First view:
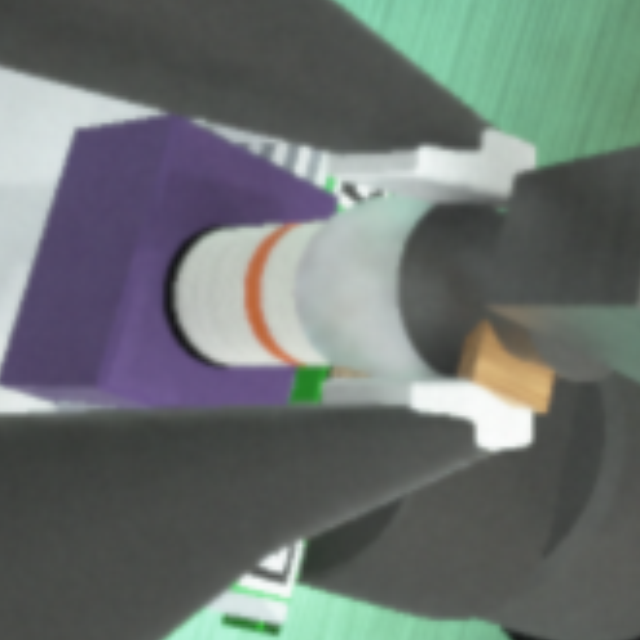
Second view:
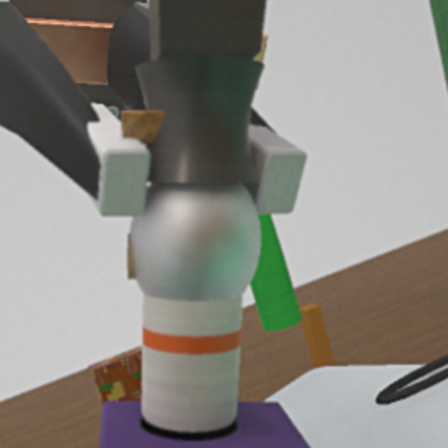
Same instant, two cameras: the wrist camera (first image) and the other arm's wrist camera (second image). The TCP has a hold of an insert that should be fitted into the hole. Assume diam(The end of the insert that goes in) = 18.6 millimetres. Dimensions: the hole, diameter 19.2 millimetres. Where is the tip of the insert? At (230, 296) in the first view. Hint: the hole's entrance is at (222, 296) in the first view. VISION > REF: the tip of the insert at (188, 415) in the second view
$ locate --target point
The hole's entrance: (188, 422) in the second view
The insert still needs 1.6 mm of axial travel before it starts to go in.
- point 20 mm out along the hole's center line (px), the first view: (318, 293)
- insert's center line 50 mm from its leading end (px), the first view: (498, 287)
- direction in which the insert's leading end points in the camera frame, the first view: [-0.78, 0.03, 0.63]
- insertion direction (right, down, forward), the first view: [-0.78, 0.03, 0.63]
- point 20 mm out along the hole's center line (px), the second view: (191, 324)
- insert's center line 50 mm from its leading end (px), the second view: (197, 148)
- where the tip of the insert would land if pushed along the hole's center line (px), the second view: (188, 422)
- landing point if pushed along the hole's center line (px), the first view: (222, 296)
